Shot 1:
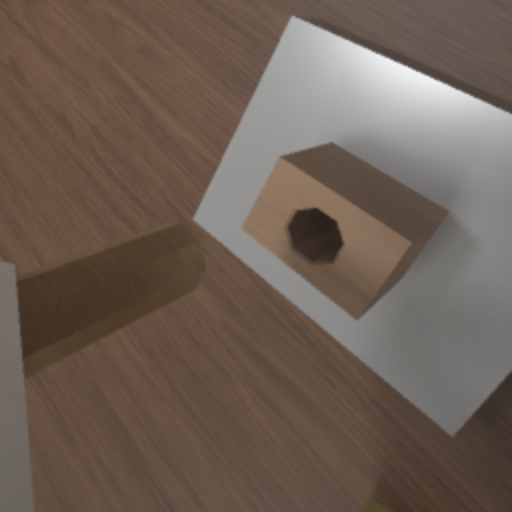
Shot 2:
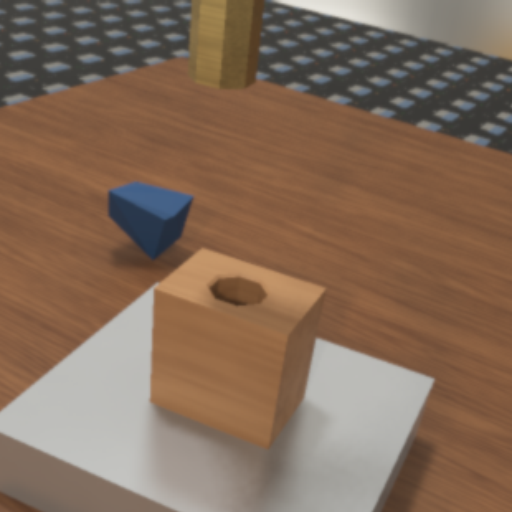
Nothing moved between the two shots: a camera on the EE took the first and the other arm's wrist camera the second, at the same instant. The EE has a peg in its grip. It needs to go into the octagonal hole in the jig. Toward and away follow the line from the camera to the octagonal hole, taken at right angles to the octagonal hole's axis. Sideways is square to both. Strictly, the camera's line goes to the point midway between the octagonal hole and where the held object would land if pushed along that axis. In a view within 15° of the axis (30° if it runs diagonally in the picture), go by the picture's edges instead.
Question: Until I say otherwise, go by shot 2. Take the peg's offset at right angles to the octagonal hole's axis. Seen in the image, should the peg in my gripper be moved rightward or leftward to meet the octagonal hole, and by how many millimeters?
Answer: Rightward, 11.6 mm

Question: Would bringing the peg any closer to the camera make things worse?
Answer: No

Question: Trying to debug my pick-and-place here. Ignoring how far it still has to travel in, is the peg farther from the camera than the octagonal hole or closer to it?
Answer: Farther
